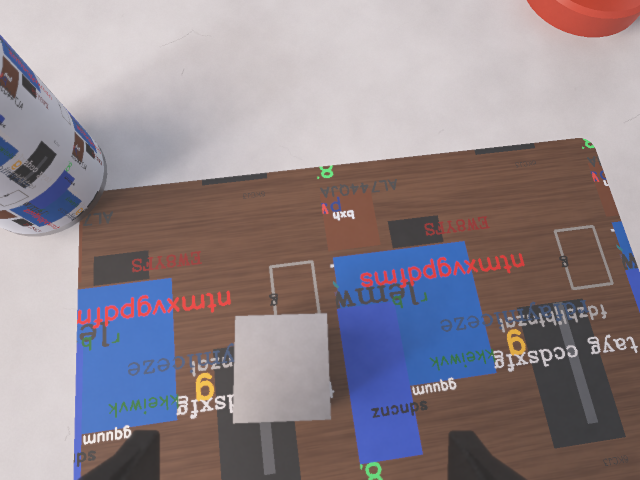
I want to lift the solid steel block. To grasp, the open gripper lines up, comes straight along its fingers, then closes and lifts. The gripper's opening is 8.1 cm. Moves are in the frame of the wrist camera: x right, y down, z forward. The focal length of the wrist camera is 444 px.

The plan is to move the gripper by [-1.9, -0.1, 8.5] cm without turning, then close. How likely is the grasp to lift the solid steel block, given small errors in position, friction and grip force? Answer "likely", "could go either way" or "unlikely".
likely

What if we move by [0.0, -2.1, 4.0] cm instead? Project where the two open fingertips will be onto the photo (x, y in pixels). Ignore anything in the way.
[199, 351] and [416, 352]

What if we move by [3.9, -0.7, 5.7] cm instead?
[305, 374] and [502, 375]

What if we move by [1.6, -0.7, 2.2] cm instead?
[233, 406] and [476, 406]
